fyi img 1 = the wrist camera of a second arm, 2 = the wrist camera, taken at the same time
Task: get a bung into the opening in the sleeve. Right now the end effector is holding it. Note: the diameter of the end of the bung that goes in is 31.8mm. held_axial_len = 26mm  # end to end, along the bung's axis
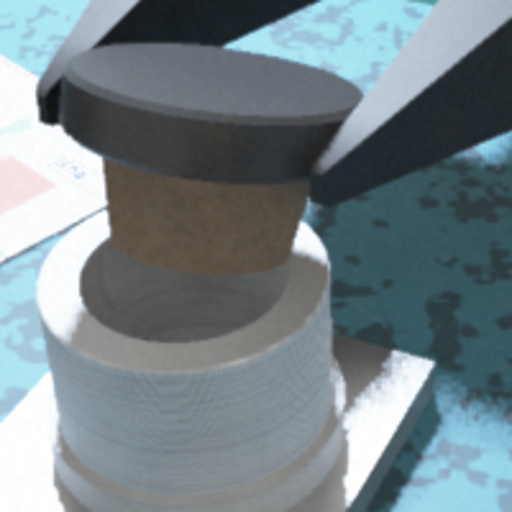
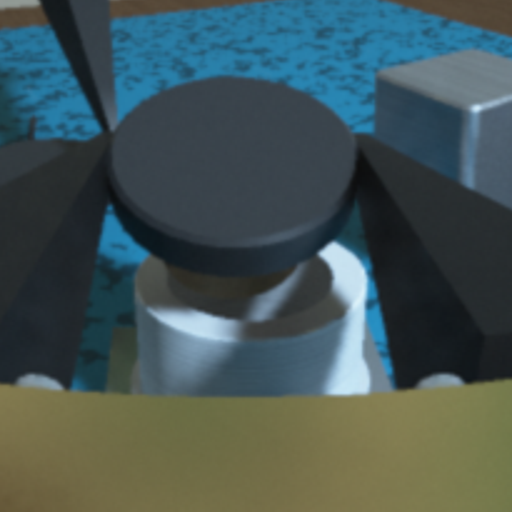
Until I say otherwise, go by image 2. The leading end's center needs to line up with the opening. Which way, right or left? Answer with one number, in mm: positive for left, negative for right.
-3.7

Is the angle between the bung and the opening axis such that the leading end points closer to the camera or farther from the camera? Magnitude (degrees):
farther, 20.0 degrees

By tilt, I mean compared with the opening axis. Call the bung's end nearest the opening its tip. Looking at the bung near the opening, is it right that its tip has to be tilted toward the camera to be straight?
Yes
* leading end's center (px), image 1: (200, 241)
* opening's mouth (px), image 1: (184, 273)
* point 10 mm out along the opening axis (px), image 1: (179, 221)
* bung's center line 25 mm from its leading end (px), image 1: (217, 80)
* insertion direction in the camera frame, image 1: [0.01, 0.80, 0.60]
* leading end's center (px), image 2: (231, 244)
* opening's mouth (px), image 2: (250, 276)
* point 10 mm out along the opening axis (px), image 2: (250, 232)
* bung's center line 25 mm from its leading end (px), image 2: (233, 151)
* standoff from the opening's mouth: 7.4 mm
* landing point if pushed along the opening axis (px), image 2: (231, 276)
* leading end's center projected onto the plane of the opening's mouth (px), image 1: (204, 280)

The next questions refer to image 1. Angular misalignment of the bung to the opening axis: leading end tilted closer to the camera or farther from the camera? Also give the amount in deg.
closer, 17.2 degrees

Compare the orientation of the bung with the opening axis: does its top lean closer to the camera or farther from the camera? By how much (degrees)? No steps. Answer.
farther, 17.2 degrees

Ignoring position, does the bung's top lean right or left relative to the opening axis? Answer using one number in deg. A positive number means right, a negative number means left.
10.5

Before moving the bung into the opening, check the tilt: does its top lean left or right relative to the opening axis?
right
